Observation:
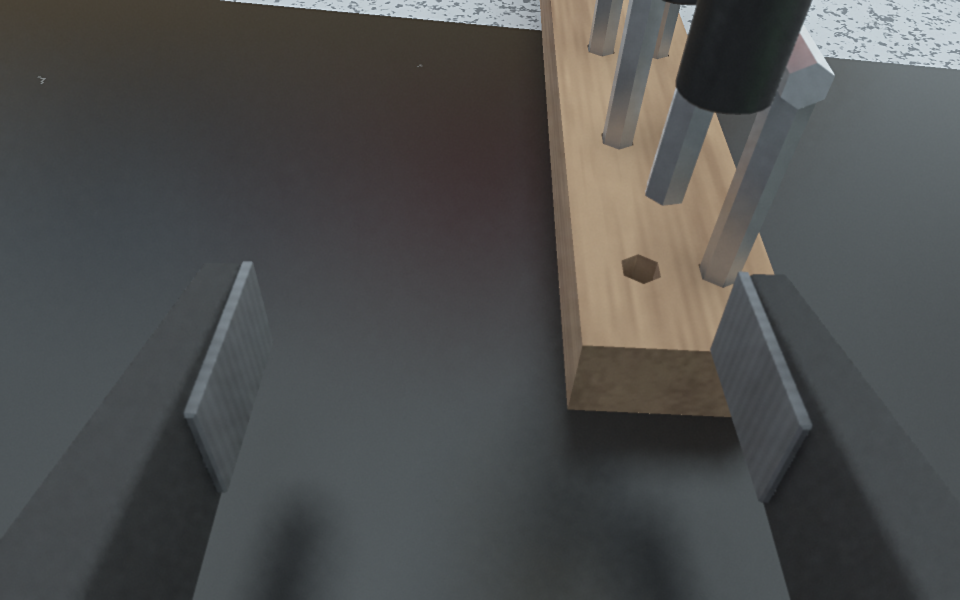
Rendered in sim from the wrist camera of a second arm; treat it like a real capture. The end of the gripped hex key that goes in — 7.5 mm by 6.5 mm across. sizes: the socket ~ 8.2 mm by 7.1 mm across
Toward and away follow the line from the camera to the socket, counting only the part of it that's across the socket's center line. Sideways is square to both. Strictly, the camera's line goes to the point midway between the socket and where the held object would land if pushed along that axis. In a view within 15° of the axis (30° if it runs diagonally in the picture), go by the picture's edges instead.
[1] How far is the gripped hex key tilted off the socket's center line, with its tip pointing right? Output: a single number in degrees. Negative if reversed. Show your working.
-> Tip at (663, 195)
10 mm back along its center line: (679, 146)
If it were straight, that would be at (677, 147)
The difference has a component of 1.6 px right
At about 6.17 px/mm, that's 1.6 / 6.17 = 0.3 mm
Its tail end leans asin(0.3 / 10) = 2° that way, so its tip points left
=> -2
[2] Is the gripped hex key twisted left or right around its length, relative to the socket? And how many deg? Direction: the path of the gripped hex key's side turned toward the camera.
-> Left, 13 degrees
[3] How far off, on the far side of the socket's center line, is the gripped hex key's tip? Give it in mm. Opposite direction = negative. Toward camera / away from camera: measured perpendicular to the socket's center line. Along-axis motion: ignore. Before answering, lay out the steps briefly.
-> Tip at (663, 195), socket at (640, 268)
Gap along the axis ≈ 16.1 mm
Pushed straight in, it lands at (644, 261)
Its miss has a component of 8.1 px away from the camera
Scale that way ≈ 3.5 px/mm
Offset = 8.1 / 3.5 = 2.3 mm
=> 2.3
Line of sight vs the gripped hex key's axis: 56 degrees
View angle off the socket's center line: 48 degrees
